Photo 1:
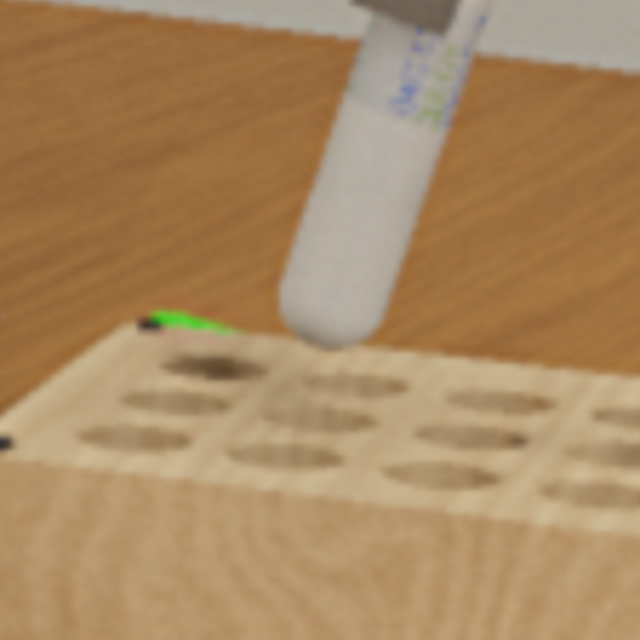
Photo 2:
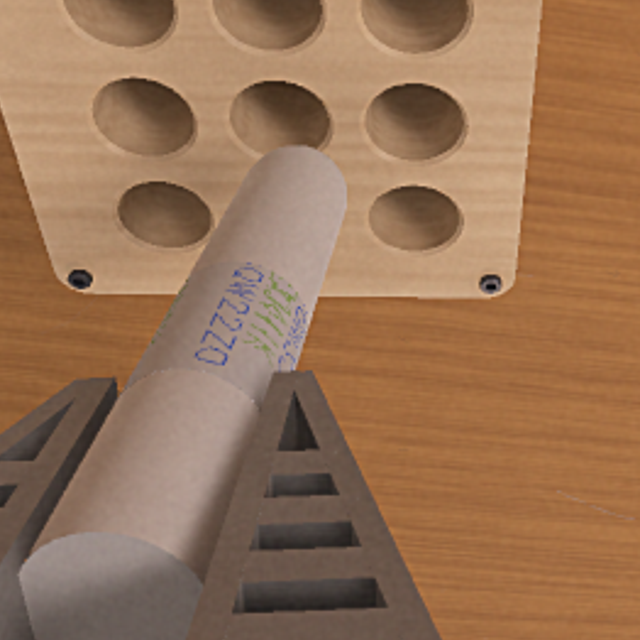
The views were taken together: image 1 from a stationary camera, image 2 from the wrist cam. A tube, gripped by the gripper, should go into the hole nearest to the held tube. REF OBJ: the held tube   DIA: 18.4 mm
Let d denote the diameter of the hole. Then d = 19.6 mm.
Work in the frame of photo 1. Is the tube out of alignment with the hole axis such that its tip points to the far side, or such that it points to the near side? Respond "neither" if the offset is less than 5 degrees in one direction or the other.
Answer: neither
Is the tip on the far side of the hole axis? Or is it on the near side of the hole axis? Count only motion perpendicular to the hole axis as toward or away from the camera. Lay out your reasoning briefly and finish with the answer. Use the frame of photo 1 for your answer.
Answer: Photo 1: tip at (316, 346), hole at (322, 416)
Photo 2: tip at (305, 174), hole at (279, 123)
Let g be the gap along the axis, d the offset away from photo 1's camera, and s the offset to the right in photo 1
s ≈ -1.9 mm
In photo 1 it looks 11.8 mm out along the axis: 0.97 g + 0.25 d = 11.8
In photo 2 it looks 6.8 mm across the axis (right is positive): -0.88 d - 0.47 s = 6.8
Solving: g = 13.9 mm, d = -6.7 mm
=> near side
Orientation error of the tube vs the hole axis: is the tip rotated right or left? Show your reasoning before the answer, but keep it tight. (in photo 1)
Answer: Tip at (316, 346)
50 mm back along its center line: (410, 70)
If it were straight, that would be at (333, 55)
The difference has a component of 77.6 px right
At about 5.94 px/mm, that's 77.6 / 5.94 = 13.1 mm
Its back end leans asin(13.1 / 50) = 15° that way, so its tip points left
=> left
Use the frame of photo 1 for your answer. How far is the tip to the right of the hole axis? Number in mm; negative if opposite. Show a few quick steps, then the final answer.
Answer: Tip at (316, 346), hole at (322, 416)
Gap along the axis ≈ 13.9 mm
Pushed straight in, it lands at (311, 425)
Its miss has a component of 10.8 px left
Scale that way ≈ 5.77 px/mm
Offset = 10.8 / 5.77 = 1.9 mm
=> -1.9
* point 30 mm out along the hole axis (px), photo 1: (333, 246)
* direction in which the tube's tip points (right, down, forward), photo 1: [-0.32, 0.92, 0.23]
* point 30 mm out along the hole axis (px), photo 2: (250, 236)
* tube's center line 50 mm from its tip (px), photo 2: (226, 352)
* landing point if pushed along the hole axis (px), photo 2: (314, 125)
